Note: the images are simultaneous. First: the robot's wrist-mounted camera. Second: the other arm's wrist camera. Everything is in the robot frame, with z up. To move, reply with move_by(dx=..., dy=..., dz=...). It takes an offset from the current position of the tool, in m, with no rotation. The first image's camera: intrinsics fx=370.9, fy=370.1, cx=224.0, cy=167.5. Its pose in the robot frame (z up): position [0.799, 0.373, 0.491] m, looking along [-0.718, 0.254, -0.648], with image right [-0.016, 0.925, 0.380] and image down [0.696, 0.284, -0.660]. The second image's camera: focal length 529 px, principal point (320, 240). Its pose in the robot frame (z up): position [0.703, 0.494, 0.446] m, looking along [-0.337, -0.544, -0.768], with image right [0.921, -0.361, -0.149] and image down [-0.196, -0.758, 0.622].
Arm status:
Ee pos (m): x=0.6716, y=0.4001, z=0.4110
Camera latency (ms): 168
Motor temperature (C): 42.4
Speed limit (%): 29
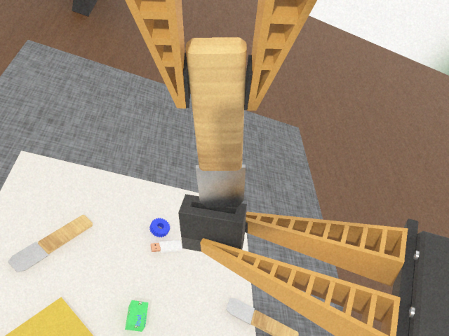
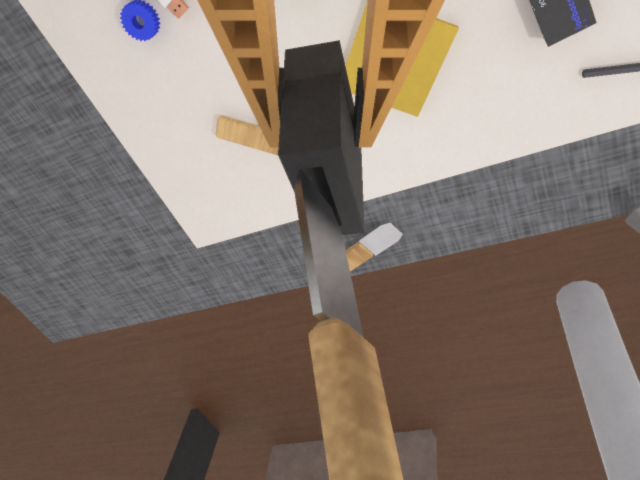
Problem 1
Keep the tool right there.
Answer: move_by(dx=0.0000, dy=0.0000, dz=0.0000)
